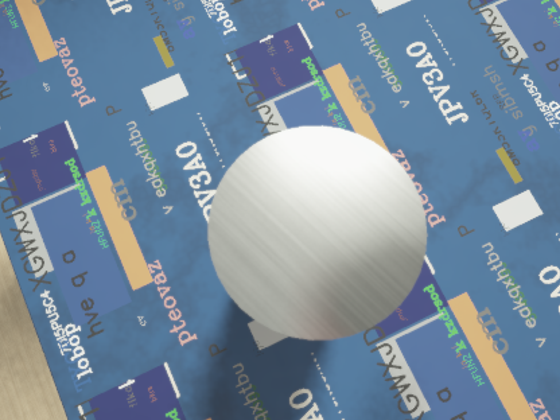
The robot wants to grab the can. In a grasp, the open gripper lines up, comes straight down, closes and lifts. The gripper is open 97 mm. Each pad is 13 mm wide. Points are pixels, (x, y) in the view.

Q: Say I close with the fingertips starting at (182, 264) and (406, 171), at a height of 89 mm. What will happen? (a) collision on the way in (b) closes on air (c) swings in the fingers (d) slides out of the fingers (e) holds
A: e
